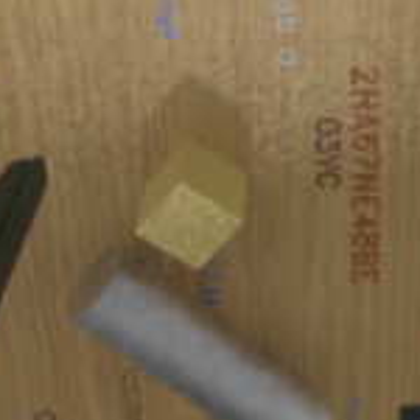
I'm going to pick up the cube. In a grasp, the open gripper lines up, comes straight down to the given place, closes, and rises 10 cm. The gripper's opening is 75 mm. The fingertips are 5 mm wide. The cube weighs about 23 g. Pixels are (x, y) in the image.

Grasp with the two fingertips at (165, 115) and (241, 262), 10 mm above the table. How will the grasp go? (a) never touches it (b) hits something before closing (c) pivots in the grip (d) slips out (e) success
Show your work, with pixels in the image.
Way in: clear.
The fingers overlap it by 19 mm from their tips.
Width at the pads: 35 mm
Once gripped, the pads press on it about 15° from head-on.
Weight: about 23 g
Center of mass: (193, 202), 6 mm horizontally from the middle of where it's gripped
The pads can hold that.
Answer: e
